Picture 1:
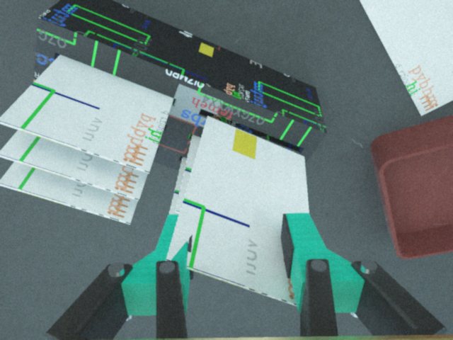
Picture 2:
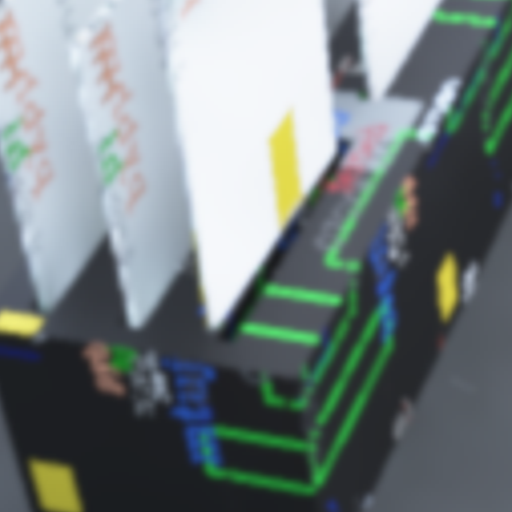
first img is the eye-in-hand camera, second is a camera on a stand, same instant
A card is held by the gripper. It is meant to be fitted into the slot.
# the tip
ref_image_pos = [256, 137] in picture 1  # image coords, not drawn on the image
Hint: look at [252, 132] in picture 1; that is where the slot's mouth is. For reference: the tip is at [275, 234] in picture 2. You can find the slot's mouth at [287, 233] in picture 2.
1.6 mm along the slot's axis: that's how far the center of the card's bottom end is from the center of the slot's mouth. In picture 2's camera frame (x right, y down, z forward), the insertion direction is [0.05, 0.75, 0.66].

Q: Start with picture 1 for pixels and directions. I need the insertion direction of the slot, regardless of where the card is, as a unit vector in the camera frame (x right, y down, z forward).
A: [0.06, -0.66, 0.75]
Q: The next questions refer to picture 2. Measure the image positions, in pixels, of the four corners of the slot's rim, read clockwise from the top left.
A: [336, 138], [352, 140], [232, 340], [214, 337]
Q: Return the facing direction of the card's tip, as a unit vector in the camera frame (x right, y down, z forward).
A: [0.03, 0.78, 0.62]
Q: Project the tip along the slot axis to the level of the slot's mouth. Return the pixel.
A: [276, 242]
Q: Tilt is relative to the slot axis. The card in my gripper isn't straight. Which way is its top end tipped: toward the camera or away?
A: Away from the camera.
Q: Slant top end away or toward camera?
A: toward
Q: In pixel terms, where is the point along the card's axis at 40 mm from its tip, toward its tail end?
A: [249, 23]
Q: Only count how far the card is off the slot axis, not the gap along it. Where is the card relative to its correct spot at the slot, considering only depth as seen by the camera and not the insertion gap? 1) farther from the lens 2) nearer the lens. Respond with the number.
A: 2
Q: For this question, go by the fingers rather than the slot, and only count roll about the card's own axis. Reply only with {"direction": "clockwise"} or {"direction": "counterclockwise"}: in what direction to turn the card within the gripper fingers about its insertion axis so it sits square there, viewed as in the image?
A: {"direction": "counterclockwise"}
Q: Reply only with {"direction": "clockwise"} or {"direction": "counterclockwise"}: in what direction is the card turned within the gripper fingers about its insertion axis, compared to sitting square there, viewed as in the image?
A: {"direction": "clockwise"}
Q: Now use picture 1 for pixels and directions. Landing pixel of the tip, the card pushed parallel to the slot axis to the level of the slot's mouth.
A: [256, 135]
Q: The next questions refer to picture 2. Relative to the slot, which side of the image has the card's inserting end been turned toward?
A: Left
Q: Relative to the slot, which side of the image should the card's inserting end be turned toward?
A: Right
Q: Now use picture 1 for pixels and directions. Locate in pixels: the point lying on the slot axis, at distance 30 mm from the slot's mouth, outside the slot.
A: [252, 171]
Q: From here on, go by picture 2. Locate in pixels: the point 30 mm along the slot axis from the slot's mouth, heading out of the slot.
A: [264, 84]
